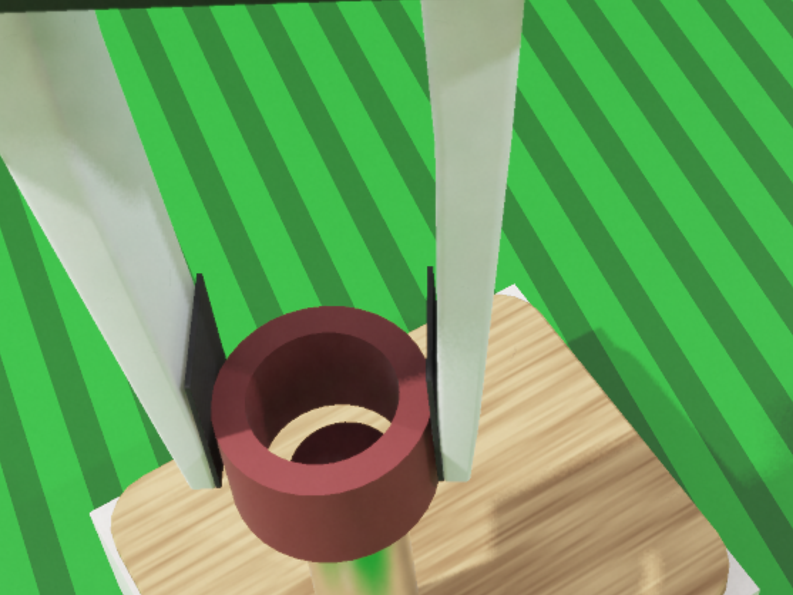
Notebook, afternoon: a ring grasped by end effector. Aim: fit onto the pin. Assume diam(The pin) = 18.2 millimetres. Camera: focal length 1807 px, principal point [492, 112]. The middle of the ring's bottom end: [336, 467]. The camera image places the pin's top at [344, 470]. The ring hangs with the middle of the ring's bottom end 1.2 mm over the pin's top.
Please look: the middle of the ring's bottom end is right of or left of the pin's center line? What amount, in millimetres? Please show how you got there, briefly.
Bottom at [336, 467], pin at [344, 470]
Gap along the axis ≈ 1.2 mm
Pushed straight on, it lands at [336, 471]
Its miss has a component of 7.5 px left
Scale that way ≈ 6.23 px/mm
Offset = 7.5 / 6.23 = 1.2 mm
So: 1.2 mm left
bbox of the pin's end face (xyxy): [288, 421, 399, 520]
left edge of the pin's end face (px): [288, 481]
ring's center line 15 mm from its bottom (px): [326, 417]
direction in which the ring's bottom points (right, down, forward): [0.04, 0.66, 0.75]
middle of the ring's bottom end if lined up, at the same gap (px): [343, 466]
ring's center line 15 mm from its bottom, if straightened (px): [326, 417]
